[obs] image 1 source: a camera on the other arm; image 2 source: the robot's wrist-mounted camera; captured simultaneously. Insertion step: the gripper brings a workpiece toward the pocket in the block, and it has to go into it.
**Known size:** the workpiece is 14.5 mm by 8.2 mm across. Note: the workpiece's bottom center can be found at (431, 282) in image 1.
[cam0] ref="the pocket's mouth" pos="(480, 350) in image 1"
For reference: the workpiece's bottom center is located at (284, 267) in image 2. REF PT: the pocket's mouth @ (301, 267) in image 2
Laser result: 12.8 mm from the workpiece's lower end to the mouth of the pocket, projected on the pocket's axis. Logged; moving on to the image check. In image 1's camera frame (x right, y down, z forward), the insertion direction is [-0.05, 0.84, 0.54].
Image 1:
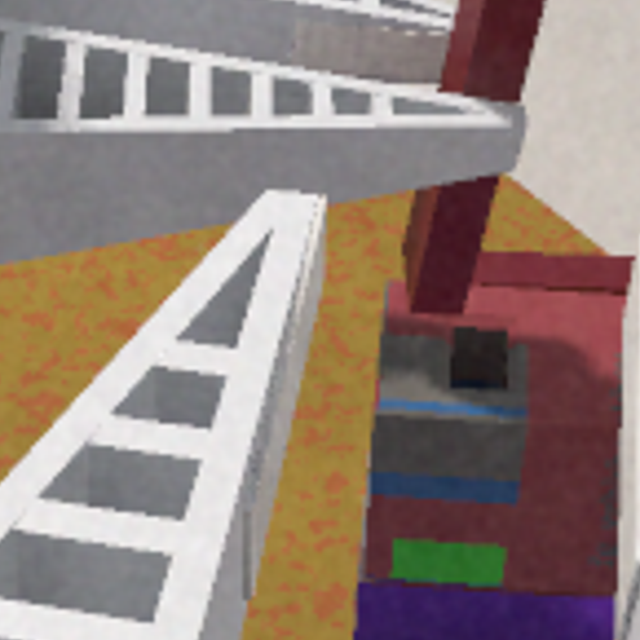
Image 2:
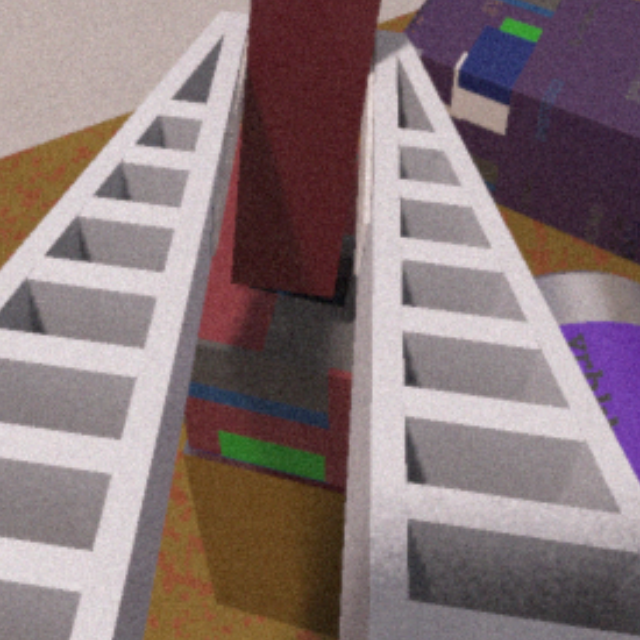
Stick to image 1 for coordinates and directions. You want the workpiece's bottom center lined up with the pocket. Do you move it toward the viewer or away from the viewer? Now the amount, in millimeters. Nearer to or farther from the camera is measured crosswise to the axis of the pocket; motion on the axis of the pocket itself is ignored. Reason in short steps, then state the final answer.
Image 1: bottom at (431, 282), pocket at (480, 350)
Image 2: bottom at (284, 267), pocket at (301, 267)
Let g be the gap along the axis, d the offset away from image 1's camera, and s the offset to the right in image 1
s ≈ -8.6 mm
In image 1 it looks 9.7 mm out along the axis: 0.76 g + 0.65 d + 0.01 s = 9.7
In image 2 it looks -2.5 mm across the axis (right is positive): -0.96 d + 0.29 s = -2.5
Solving: g = 12.9 mm, d = 0.0 mm
Answer: 0.0 mm
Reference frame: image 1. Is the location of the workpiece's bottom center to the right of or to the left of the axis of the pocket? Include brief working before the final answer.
Bottom at (431, 282), pocket at (480, 350)
Gap along the axis ≈ 12.8 mm
Pushed straight in, it lands at (426, 345)
Its miss has a component of 54.2 px to the left
Scale that way ≈ 6.31 px/mm
Offset = 54.2 / 6.31 = 8.6 mm
Answer: Left
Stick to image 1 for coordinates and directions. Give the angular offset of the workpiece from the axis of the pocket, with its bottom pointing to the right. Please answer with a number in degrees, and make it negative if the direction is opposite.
-7
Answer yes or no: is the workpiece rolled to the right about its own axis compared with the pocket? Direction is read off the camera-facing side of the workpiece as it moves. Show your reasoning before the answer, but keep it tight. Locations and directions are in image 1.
Across its bottom, its midline runs from (405, 280) to (457, 284)
Matched to the pocket, that would run from (405, 278) to (457, 286)
So it's rolled about 8° to the right
Answer: Yes
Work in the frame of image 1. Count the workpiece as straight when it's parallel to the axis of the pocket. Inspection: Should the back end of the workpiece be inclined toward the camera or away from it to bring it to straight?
The back end should be inclined 5° away from the camera.
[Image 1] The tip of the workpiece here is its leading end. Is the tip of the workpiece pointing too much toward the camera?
No
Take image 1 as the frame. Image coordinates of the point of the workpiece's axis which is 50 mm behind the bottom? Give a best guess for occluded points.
(496, 19)
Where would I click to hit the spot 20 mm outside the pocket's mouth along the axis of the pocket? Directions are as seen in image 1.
(490, 250)
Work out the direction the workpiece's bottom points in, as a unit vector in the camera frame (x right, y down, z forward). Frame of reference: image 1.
[-0.16, 0.78, 0.60]
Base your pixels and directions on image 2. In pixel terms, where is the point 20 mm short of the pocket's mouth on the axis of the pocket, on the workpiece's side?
(298, 189)
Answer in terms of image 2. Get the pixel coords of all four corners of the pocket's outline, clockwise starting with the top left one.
(262, 234), (354, 252), (344, 302), (247, 281)
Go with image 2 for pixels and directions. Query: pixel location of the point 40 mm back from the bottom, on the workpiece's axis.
(309, 54)
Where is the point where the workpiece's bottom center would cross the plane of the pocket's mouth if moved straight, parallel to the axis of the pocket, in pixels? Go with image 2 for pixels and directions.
(287, 314)
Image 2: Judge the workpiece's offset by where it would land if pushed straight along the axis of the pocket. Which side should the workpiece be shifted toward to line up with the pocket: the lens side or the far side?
the far side
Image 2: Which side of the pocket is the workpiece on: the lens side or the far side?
the lens side
